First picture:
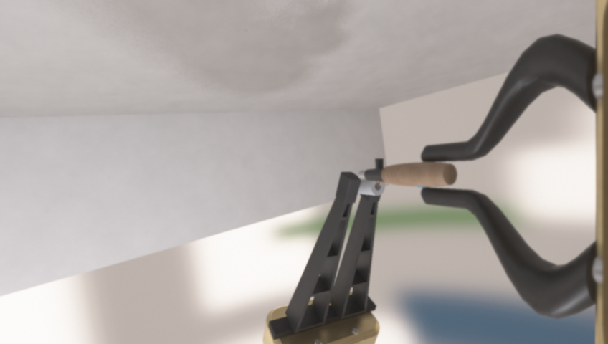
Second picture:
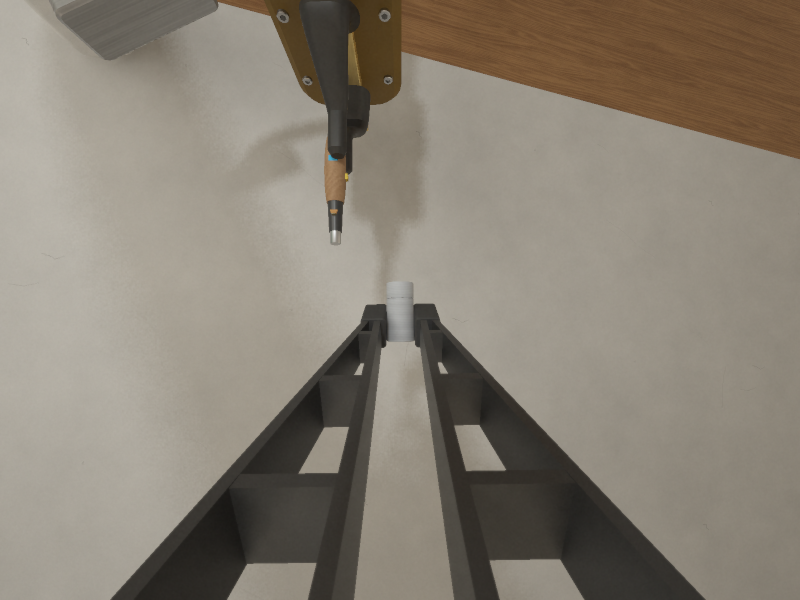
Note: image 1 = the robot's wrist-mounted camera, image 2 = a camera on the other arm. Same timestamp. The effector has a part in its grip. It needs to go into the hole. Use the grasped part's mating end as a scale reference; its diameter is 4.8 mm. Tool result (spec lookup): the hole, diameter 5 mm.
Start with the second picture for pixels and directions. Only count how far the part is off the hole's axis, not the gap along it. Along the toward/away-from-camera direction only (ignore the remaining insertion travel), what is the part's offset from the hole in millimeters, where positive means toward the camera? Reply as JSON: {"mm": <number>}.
{"mm": -10.5}
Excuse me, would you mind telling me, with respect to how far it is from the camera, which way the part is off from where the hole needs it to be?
Too far from the camera
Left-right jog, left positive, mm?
-27.3 mm
